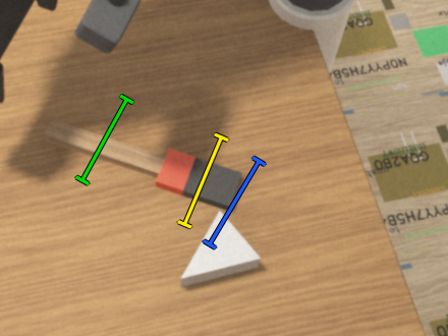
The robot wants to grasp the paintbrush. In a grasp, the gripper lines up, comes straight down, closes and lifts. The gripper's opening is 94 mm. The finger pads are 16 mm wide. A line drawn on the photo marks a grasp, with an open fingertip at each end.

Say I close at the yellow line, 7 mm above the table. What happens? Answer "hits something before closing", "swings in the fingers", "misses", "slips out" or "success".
success
